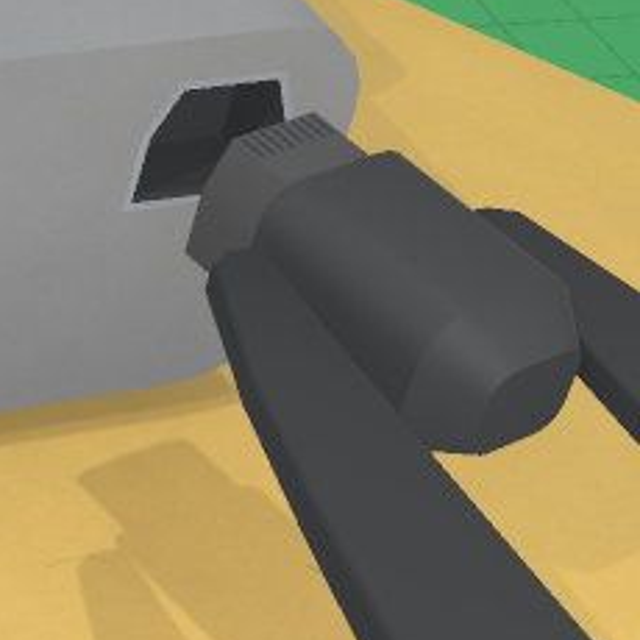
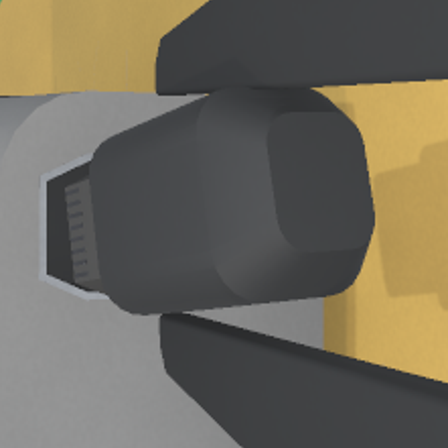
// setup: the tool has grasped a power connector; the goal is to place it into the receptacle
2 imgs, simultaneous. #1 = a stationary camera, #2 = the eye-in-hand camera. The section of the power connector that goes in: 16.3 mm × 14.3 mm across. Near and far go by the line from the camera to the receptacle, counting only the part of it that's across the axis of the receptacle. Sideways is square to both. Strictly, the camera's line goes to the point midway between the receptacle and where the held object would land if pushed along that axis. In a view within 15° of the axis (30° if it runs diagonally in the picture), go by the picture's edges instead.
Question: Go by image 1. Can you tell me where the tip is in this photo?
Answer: (256, 178)
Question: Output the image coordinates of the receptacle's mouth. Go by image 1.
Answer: (214, 140)
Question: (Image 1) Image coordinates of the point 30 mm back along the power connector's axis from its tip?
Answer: (462, 349)
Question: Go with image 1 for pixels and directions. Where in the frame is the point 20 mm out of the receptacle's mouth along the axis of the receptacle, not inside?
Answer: (313, 255)
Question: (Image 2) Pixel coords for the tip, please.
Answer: (121, 232)
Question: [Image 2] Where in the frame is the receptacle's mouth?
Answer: (98, 226)
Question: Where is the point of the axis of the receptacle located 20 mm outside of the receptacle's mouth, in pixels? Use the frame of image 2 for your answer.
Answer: (180, 239)
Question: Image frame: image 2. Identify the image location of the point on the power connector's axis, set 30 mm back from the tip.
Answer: (265, 195)
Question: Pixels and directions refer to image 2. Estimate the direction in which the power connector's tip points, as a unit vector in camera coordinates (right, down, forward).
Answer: [-0.36, 0.20, 0.91]
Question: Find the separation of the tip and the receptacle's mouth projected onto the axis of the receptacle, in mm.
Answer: 8.2 mm
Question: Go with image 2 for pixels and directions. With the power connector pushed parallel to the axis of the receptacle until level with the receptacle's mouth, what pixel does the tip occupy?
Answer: (90, 227)
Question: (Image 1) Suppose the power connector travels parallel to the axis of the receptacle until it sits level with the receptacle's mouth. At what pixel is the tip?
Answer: (216, 131)
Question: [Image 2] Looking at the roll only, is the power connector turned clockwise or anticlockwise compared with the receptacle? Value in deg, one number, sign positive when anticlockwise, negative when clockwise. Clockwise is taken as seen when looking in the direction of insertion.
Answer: 2
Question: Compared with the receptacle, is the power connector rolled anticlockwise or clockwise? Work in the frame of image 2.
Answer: anticlockwise
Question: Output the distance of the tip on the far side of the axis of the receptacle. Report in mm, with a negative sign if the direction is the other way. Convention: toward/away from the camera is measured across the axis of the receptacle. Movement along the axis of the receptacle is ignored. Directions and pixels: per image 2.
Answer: -1.1
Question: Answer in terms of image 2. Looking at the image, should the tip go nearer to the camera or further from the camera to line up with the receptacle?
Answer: further
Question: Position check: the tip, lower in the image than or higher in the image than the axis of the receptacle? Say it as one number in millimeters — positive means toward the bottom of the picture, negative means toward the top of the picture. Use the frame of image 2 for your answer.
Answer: 0.3
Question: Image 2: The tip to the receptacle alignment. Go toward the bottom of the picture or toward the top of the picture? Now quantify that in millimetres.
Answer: up, 0.3 mm
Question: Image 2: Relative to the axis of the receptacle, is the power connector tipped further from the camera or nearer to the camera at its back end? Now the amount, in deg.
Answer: nearer, 2°
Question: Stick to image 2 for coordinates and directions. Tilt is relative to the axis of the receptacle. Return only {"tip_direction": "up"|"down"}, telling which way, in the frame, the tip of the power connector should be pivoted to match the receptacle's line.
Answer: {"tip_direction": "up"}
